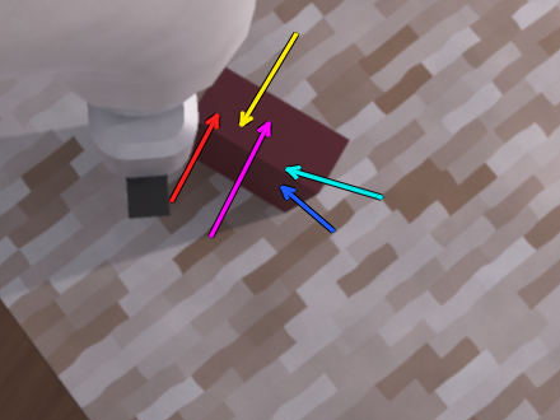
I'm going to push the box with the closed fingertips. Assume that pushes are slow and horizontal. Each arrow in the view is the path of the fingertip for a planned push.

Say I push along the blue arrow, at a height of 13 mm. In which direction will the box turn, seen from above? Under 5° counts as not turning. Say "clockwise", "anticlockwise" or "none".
none
